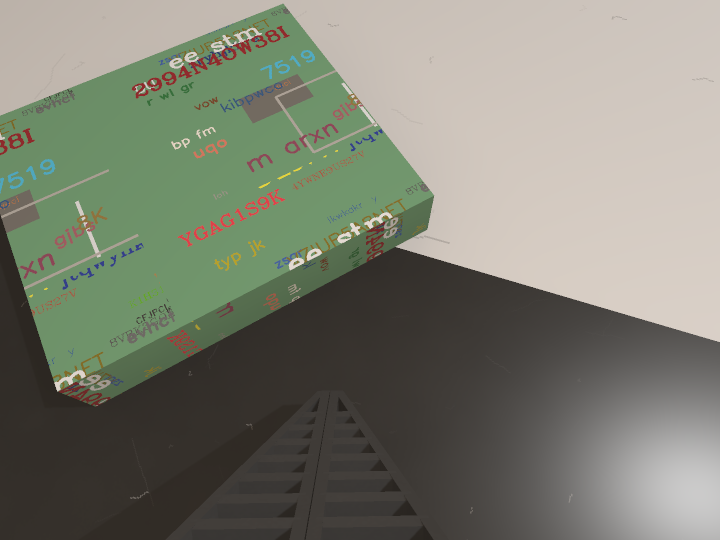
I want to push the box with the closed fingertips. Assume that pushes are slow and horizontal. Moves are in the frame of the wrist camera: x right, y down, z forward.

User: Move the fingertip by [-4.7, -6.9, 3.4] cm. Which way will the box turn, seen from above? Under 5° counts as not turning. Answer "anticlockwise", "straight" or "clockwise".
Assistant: straight

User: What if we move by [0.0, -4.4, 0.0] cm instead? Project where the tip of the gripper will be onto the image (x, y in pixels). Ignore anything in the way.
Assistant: [331, 242]

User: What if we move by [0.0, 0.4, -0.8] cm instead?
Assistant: [329, 429]

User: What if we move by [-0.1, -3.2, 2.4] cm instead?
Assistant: [333, 284]

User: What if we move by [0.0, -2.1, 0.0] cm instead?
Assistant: [331, 329]

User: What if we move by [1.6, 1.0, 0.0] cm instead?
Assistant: [390, 443]
